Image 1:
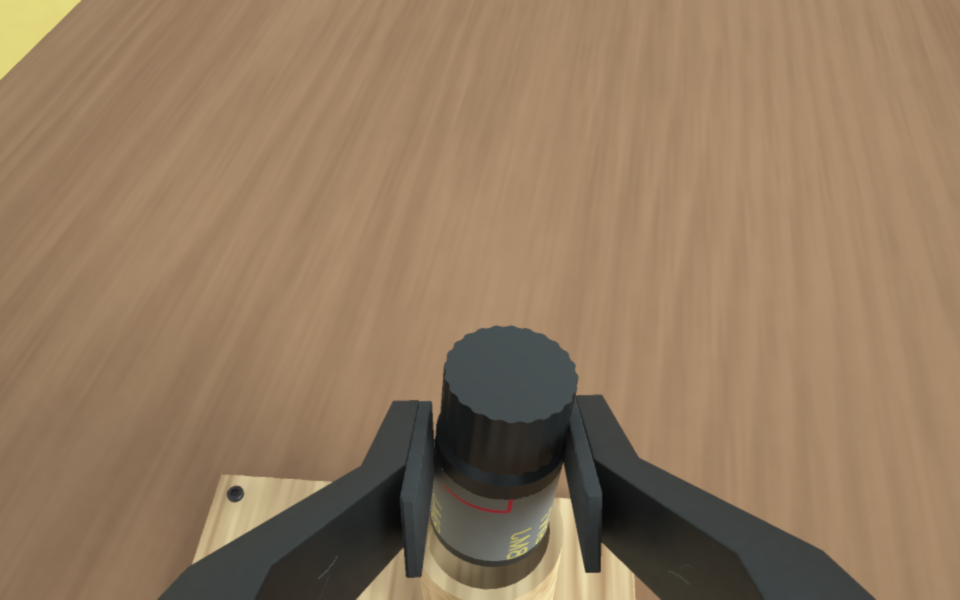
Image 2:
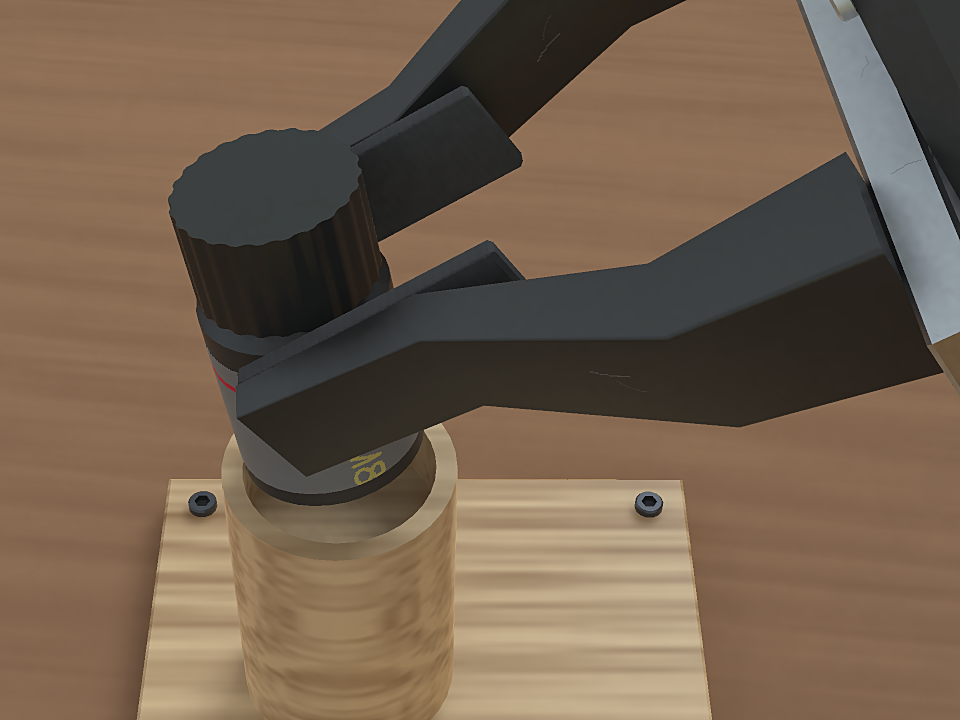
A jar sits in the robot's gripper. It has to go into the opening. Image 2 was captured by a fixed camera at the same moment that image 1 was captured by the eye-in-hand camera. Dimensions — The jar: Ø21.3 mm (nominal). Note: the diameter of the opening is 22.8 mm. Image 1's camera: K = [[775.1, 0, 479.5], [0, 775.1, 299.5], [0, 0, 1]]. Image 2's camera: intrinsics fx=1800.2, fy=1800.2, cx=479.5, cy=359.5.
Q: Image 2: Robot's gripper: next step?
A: Swing the jar's back end 9° right and 5° toward the camera, pivoting on its leading end. Then push it straight in.
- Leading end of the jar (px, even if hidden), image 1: (487, 519)
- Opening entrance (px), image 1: (487, 527)
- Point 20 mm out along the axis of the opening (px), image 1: (487, 475)
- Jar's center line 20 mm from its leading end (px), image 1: (498, 449)
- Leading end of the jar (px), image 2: (336, 451)
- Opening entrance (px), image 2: (339, 466)
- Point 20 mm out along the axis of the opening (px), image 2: (333, 348)
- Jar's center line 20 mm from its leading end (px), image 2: (301, 321)
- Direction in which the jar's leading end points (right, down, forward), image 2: [0.14, 0.74, 0.66]
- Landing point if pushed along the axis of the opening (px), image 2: (337, 467)
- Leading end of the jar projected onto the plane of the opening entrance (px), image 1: (487, 526)
